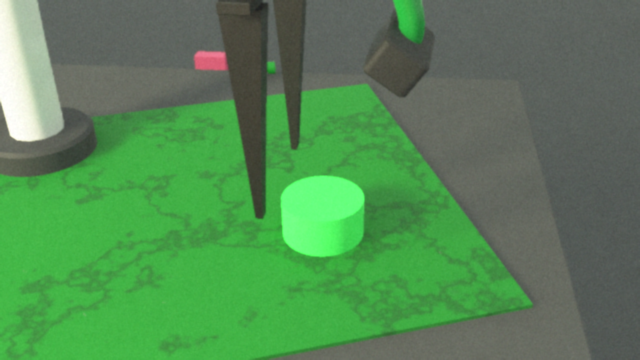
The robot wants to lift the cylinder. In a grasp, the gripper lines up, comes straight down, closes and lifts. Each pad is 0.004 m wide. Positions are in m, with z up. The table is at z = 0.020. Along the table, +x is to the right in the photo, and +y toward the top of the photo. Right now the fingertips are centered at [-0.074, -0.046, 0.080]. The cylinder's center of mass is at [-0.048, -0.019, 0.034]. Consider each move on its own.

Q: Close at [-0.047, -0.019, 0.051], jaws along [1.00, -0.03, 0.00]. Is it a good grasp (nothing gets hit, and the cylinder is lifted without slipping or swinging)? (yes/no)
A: no

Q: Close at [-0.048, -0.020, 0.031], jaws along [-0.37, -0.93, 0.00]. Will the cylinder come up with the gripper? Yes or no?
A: Yes

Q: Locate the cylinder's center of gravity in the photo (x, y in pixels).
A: [322, 214]

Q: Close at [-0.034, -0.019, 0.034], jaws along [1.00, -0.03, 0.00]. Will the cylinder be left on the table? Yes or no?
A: Yes

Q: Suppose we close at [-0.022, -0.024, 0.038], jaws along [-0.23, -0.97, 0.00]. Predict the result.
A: It slips out as the fingers close.

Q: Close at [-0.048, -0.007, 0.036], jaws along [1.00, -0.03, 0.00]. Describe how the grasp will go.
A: It's held firmly, and lifts cleanly.

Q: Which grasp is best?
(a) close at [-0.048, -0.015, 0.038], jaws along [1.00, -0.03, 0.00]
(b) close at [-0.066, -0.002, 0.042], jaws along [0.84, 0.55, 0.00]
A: (a)

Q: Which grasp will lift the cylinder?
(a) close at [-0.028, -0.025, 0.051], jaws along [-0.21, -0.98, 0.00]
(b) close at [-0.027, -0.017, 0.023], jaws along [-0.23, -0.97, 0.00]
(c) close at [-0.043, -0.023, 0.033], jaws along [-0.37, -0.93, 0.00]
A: (c)

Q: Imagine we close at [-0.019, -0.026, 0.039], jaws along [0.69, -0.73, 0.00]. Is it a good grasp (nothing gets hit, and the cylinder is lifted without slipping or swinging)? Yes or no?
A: No

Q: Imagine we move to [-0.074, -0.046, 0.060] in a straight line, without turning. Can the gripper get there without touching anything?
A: Yes.

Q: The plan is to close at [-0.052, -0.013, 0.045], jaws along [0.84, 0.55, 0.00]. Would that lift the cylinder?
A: Yes.

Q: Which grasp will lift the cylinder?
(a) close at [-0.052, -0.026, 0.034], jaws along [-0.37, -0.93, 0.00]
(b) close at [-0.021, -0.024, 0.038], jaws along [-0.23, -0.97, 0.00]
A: (a)
